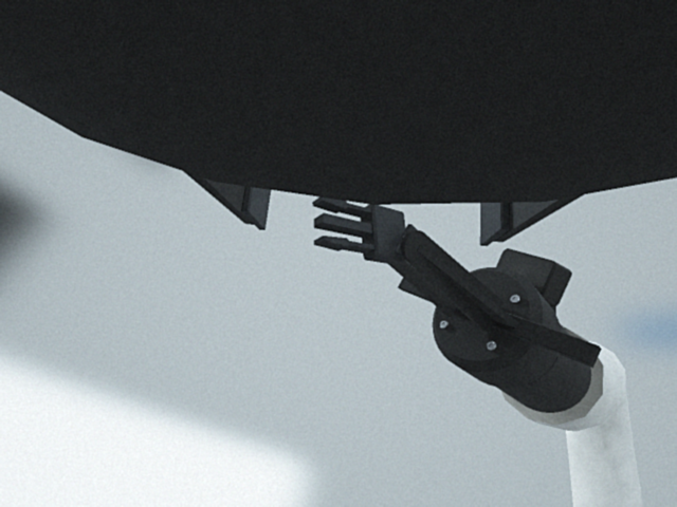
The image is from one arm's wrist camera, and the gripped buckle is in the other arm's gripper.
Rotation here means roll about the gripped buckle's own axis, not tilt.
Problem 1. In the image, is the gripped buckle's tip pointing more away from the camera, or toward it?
toward
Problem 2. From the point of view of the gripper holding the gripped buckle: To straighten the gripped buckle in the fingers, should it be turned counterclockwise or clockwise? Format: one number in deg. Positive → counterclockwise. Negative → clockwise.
27
